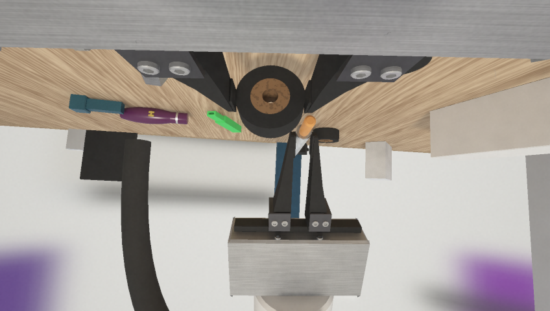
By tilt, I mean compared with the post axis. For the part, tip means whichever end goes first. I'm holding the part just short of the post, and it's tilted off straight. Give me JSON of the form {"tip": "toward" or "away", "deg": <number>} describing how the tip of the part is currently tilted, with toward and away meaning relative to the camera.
{"tip": "toward", "deg": 6.9}
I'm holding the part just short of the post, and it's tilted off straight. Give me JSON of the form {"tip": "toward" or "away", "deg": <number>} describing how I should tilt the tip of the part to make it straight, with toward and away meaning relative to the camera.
{"tip": "away", "deg": 6.9}
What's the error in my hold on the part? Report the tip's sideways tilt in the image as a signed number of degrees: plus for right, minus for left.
4.7°
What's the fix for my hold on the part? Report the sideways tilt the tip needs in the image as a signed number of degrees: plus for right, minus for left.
-4.7°
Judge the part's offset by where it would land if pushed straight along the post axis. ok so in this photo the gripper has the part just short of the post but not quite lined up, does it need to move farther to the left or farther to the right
farther to the right
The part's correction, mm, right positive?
24.0 mm
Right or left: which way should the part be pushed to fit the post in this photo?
It should be pushed to the right.
